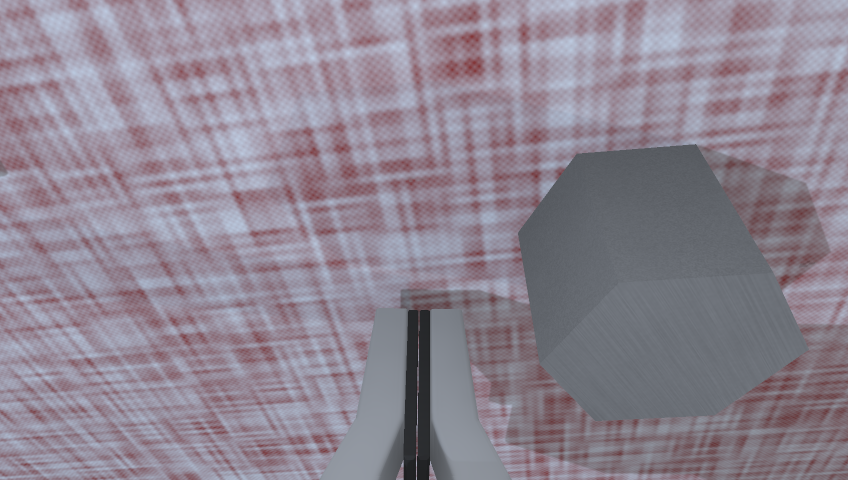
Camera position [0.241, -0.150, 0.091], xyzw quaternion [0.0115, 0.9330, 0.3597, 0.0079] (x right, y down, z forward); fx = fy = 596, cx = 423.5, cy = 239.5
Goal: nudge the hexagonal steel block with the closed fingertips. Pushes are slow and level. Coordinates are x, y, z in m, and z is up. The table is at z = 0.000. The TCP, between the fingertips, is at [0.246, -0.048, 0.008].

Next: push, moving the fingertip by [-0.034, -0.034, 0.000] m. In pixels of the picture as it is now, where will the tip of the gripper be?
[601, 207]

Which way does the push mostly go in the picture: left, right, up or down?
right

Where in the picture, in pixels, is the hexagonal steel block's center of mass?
[645, 283]

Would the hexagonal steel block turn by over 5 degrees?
Yes
